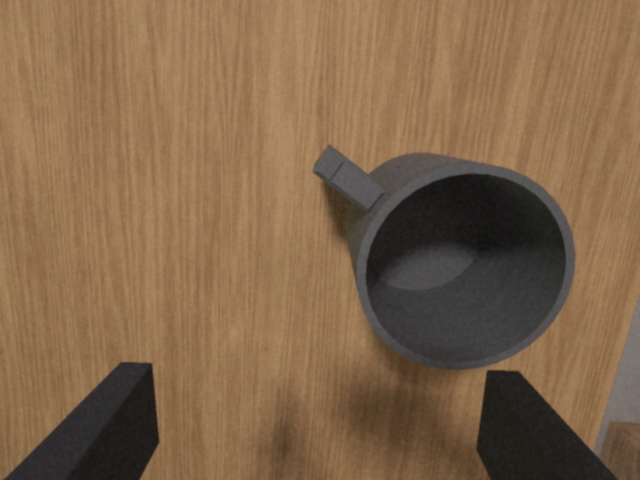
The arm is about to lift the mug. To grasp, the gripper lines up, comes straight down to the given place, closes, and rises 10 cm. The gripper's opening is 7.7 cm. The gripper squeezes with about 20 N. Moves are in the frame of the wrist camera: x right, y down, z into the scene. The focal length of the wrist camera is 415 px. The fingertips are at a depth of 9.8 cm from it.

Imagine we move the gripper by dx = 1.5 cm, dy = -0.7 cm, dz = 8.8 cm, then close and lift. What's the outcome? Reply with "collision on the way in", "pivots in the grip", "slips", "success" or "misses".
collision on the way in
